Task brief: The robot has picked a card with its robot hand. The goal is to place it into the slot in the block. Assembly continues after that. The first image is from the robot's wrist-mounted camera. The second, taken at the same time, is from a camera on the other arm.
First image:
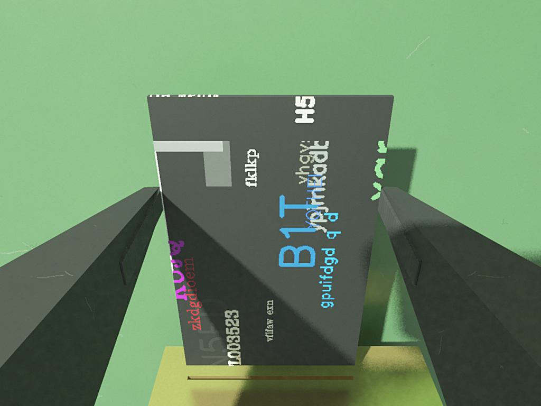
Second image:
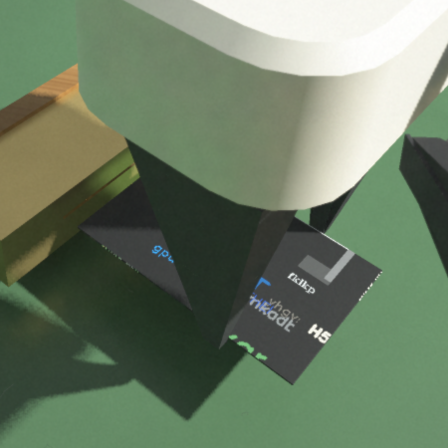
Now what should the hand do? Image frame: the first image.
It's lined up and straight, so push it straight in.
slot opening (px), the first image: (270, 377)
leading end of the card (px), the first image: (270, 364)
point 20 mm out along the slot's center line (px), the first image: (270, 333)
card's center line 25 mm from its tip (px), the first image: (270, 306)
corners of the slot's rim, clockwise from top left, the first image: (190, 375), (350, 375), (351, 379), (189, 379)
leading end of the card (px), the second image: (131, 184)
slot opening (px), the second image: (118, 175)
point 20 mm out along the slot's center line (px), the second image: (161, 204)
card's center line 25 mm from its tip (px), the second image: (186, 220)
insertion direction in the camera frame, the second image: [-0.77, -0.49, 0.41]
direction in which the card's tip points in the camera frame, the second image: [-0.77, -0.49, 0.41]
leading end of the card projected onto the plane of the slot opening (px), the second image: (118, 175)
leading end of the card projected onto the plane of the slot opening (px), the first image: (270, 377)
